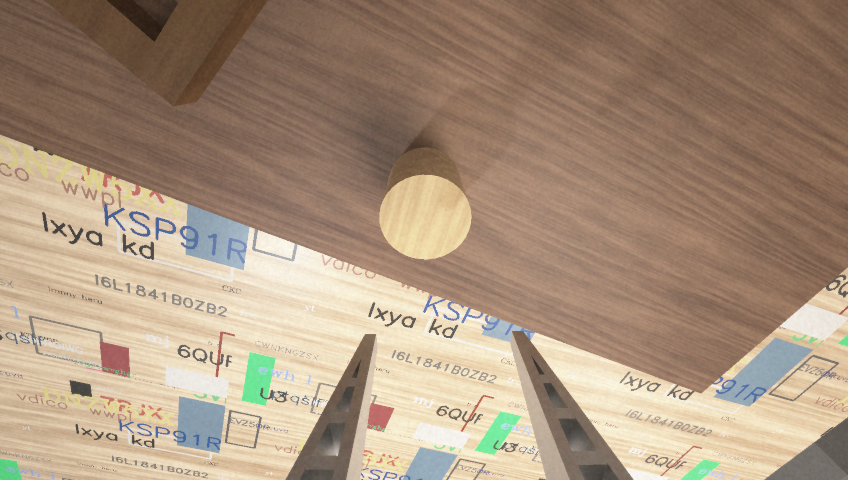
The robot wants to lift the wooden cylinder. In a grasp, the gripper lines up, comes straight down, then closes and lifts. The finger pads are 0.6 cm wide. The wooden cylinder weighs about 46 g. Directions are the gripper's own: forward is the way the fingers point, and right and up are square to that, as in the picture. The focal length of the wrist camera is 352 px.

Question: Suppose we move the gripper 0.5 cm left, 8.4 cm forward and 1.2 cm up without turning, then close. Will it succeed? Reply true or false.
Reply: true

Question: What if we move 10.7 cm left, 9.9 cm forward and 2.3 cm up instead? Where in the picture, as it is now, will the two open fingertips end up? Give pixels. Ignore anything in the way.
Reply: (209, 194) and (292, 192)

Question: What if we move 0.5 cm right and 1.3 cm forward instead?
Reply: (394, 317) and (517, 314)

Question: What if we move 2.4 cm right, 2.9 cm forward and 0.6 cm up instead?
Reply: (440, 280) and (554, 278)

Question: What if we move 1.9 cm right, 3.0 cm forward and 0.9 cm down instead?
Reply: (428, 307) and (535, 305)
